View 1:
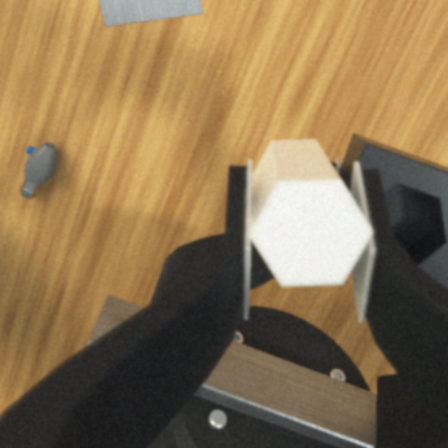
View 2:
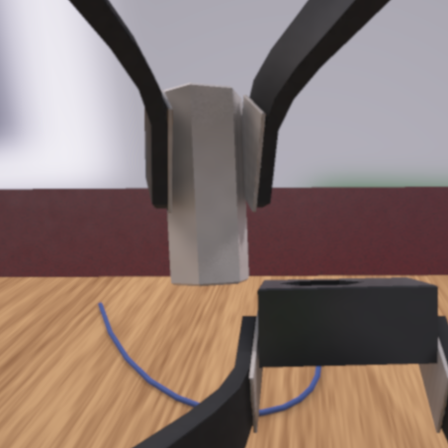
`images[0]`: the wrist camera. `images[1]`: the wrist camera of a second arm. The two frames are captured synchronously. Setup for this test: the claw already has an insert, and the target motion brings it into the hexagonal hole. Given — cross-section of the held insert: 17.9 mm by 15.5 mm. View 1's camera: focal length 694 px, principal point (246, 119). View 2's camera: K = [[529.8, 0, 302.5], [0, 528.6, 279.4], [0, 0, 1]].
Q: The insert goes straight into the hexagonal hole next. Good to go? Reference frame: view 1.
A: Not yet. Turn the insert 22° clockwise, as seen from its back end. Shift the insert 22.6 mm to the right and 10.6 mm toward the bottom of the picture. Then push it straight in.
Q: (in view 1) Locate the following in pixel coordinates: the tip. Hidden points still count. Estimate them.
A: (294, 177)
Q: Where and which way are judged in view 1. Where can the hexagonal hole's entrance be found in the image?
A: (403, 227)
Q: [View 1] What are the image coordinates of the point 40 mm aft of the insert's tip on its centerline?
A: (310, 231)
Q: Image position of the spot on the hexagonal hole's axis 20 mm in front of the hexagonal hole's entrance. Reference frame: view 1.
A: (430, 256)
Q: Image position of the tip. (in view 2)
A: (211, 282)
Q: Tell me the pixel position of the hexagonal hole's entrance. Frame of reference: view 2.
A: (321, 282)
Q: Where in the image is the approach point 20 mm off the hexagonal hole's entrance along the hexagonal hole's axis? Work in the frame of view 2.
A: (320, 192)
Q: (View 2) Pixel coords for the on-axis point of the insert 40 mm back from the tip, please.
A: (203, 102)
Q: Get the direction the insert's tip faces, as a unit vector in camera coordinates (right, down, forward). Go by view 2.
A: [0.03, 1.00, 0.08]
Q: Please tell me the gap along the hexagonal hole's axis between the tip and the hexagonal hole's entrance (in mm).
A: 0.3 mm
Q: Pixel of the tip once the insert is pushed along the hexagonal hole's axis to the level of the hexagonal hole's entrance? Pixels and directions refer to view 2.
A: (211, 284)
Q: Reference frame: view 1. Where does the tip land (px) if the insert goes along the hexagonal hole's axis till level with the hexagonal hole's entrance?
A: (294, 176)
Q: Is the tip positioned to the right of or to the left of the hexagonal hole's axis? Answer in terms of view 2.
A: left
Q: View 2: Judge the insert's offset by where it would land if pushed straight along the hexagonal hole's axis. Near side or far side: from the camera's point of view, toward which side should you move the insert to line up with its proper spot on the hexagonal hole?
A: Near side
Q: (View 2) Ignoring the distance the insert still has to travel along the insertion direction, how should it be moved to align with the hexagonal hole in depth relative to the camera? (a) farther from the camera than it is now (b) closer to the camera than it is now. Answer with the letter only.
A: b
